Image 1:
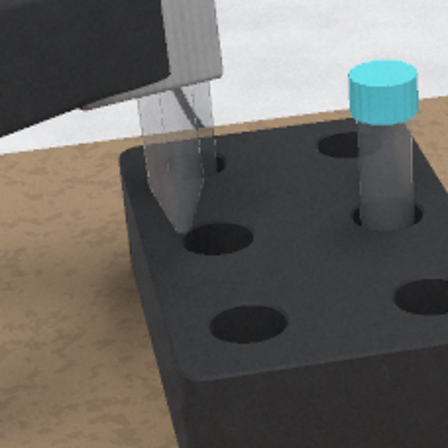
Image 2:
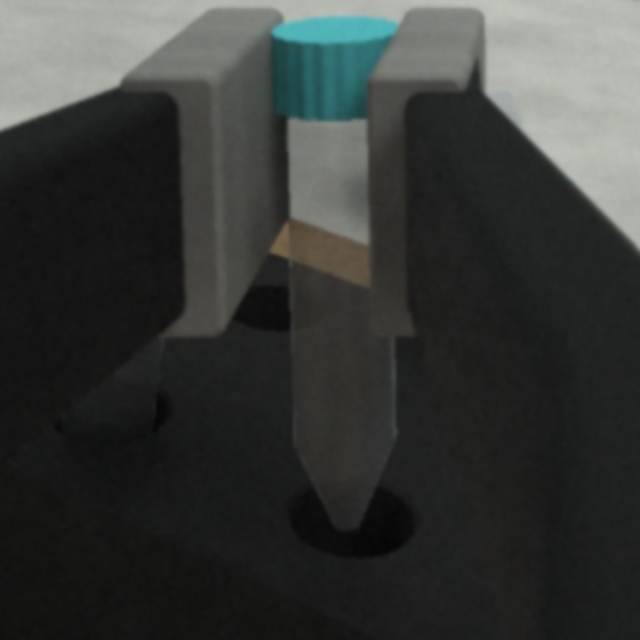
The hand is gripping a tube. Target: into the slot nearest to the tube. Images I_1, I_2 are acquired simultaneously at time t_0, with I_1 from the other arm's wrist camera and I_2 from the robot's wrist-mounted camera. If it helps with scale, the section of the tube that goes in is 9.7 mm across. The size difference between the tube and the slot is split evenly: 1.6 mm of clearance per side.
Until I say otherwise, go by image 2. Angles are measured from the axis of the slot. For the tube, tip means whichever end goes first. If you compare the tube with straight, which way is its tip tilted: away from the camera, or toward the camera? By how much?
Toward the camera, 4 degrees
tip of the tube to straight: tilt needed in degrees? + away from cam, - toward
+4°
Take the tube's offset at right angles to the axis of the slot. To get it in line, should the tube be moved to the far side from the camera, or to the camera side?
To the far side from the camera, 6.8 mm.
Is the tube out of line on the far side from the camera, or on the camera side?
On the camera side, 6.8 mm.
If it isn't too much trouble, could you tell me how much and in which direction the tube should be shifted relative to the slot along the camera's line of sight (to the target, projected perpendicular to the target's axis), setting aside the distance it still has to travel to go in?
6.8 mm away from the camera
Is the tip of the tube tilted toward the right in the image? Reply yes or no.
yes
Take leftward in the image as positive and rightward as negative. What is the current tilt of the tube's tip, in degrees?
-9°
